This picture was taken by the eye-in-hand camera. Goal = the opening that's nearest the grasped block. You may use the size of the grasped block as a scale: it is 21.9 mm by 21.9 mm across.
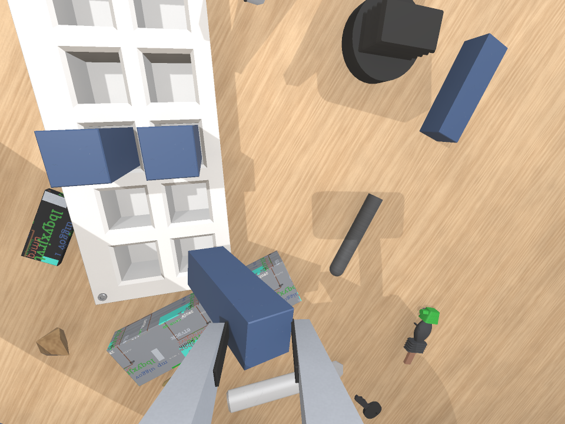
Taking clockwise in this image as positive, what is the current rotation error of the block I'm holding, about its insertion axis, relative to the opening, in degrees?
+8°
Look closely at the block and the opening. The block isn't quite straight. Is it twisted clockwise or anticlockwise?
clockwise
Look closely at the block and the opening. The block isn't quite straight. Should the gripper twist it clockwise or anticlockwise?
anticlockwise
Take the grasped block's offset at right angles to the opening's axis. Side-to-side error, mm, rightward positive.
6.4 mm
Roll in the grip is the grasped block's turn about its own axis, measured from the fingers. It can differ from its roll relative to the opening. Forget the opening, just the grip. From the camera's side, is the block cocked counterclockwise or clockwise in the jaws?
clockwise
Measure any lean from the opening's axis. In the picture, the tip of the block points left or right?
left
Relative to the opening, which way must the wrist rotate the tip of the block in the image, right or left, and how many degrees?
Right, 20 degrees
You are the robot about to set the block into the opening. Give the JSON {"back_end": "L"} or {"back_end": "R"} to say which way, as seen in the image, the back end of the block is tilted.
{"back_end": "R"}
